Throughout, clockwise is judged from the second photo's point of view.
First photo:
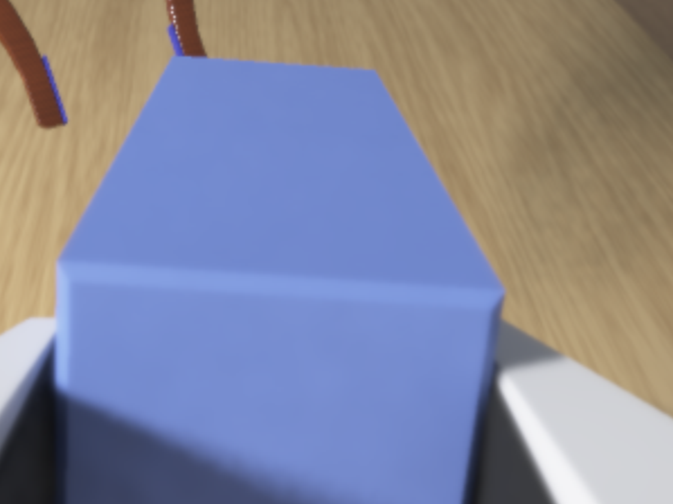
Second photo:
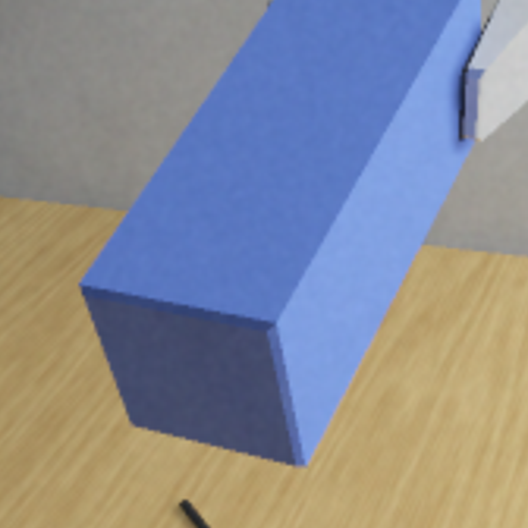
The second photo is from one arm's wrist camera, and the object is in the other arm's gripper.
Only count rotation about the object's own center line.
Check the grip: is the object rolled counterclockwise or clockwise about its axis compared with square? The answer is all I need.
Counterclockwise
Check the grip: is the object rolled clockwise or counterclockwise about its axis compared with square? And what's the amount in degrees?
Counterclockwise, 4°
